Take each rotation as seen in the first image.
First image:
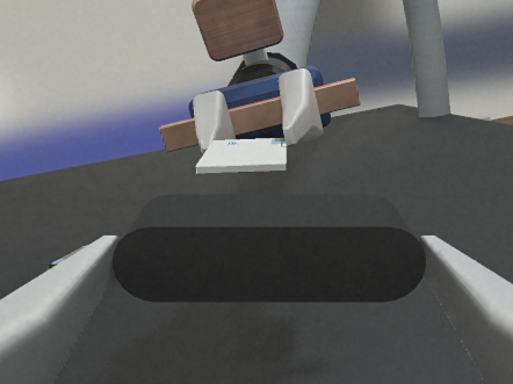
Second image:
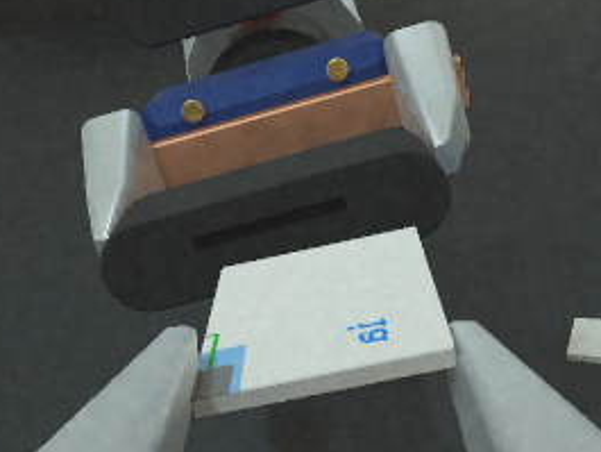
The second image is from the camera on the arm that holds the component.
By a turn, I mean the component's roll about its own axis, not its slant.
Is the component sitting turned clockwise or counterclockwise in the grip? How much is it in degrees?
Clockwise, 12°

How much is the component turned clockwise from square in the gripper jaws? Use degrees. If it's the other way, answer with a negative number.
12
